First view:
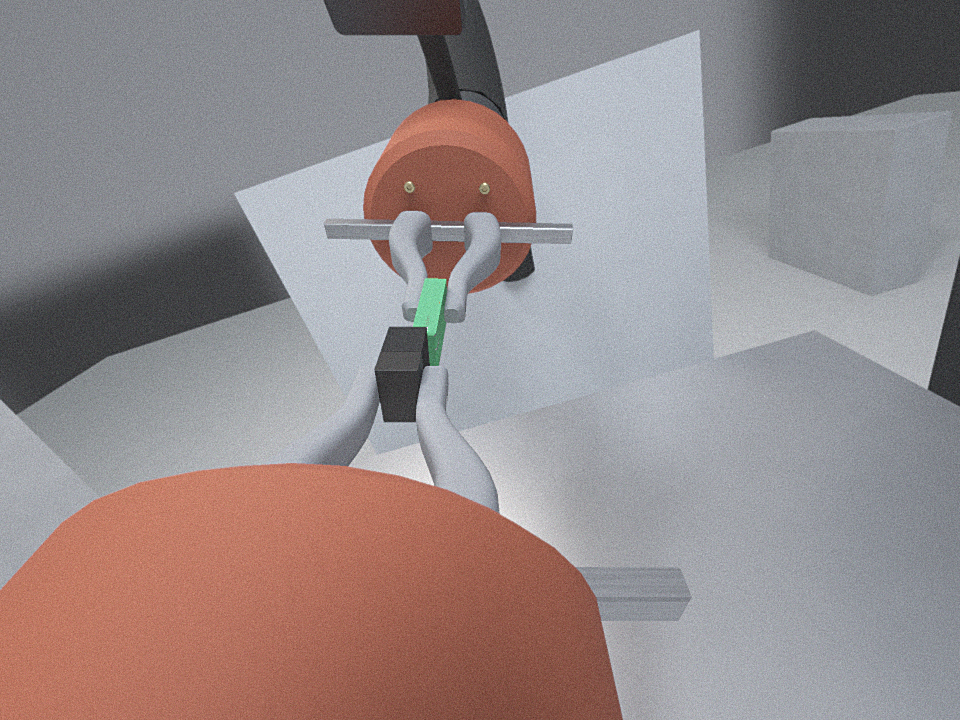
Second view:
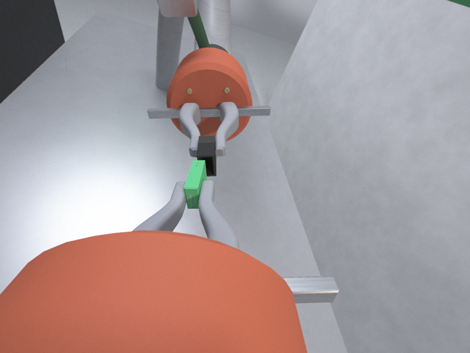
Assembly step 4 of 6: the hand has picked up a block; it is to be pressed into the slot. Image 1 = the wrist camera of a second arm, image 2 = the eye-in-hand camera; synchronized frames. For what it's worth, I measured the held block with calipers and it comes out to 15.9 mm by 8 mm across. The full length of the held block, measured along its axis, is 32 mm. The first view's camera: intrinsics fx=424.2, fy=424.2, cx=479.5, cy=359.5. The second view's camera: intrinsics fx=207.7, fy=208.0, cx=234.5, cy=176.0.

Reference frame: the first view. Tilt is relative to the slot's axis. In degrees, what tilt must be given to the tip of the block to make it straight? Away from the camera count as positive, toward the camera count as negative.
-10.9°
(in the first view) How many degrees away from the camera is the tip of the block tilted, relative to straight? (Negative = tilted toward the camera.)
10.9°
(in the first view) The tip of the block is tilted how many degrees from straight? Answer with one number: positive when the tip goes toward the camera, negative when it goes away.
-10.9°
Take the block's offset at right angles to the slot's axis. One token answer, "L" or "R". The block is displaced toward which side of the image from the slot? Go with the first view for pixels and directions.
R
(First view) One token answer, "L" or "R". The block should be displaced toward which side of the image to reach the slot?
L
